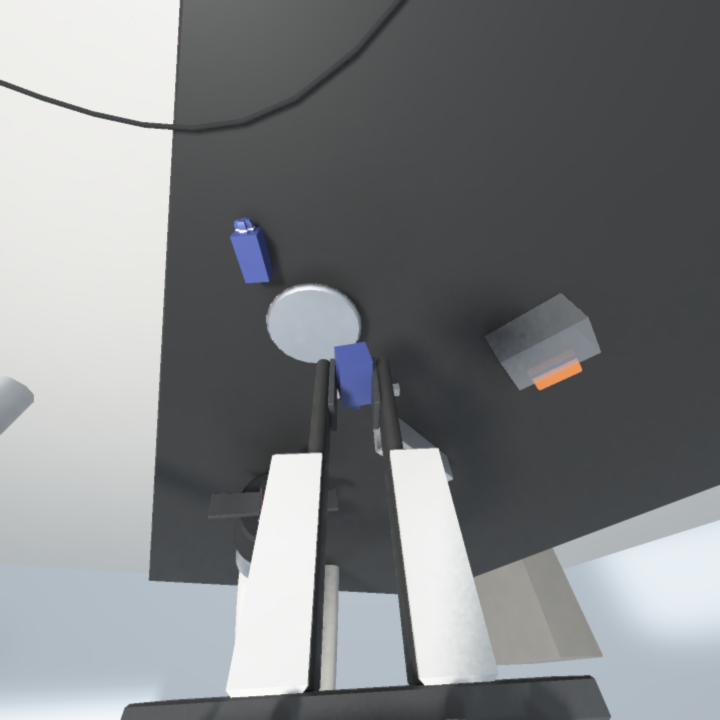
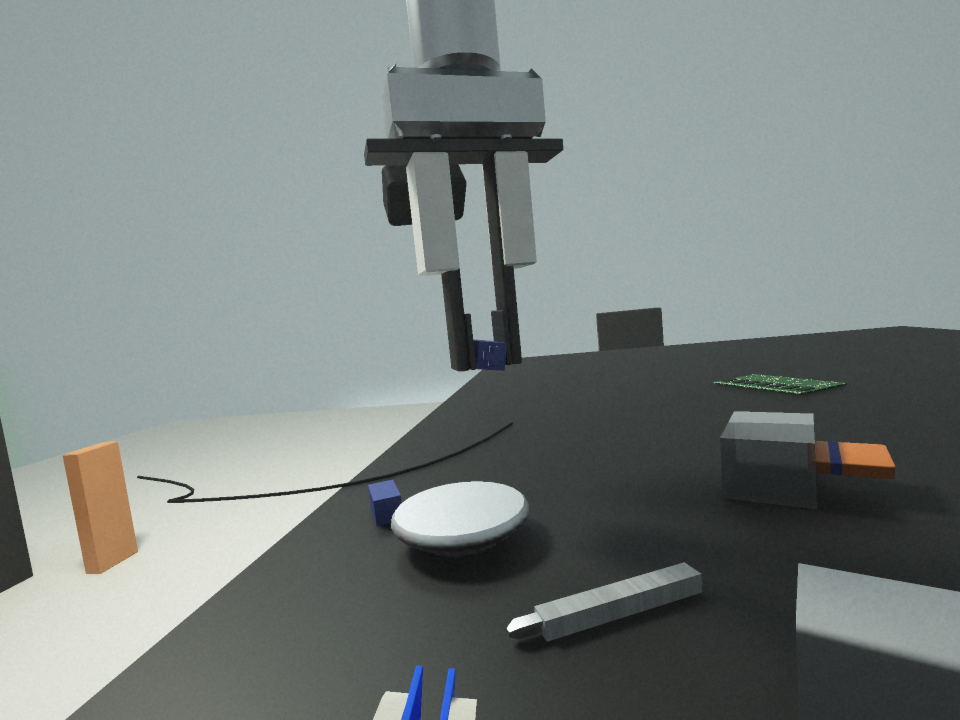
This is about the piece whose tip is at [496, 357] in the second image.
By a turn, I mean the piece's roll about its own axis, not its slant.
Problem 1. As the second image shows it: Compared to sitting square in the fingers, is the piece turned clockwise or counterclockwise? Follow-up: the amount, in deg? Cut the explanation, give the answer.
Clockwise, 11 deg

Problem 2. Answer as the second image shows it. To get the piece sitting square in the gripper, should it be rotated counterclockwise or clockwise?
Counterclockwise
